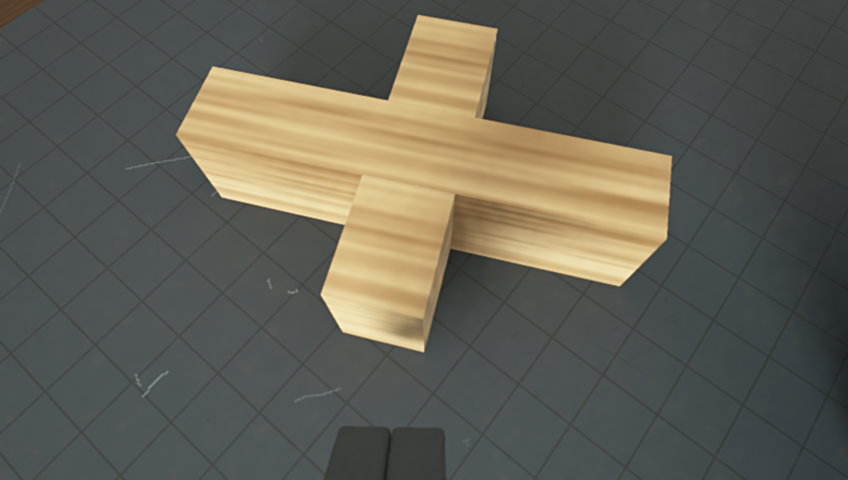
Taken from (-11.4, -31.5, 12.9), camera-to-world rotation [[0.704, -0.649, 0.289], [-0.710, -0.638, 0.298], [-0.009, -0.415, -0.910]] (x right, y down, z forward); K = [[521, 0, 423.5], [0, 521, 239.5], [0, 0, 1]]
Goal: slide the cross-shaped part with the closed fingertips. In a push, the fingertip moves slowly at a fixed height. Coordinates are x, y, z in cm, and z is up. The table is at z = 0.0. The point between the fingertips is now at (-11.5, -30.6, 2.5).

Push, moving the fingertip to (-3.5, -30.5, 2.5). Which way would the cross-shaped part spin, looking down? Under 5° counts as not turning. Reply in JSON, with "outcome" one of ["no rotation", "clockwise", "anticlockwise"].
{"outcome": "anticlockwise"}
